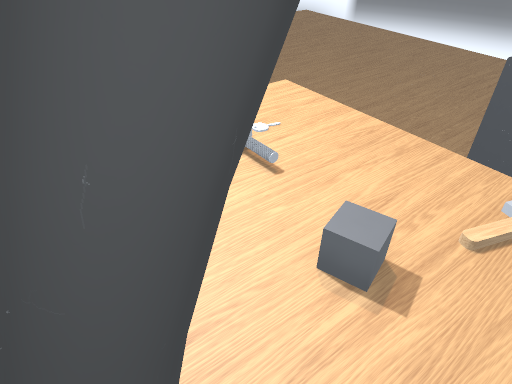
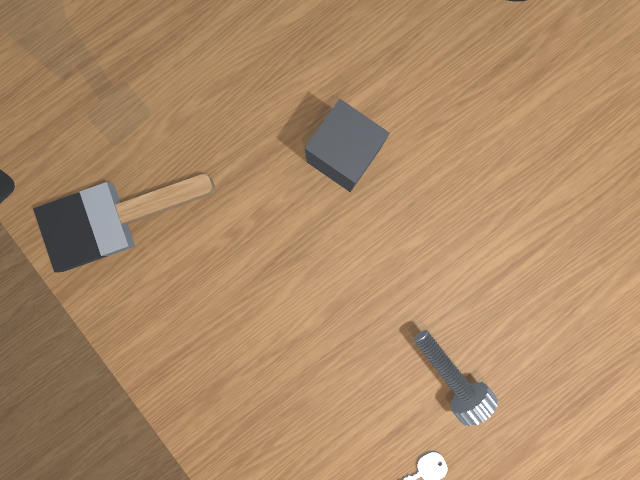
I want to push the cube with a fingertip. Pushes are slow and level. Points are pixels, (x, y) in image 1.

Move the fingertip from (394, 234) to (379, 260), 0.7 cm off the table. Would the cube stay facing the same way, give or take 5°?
No.
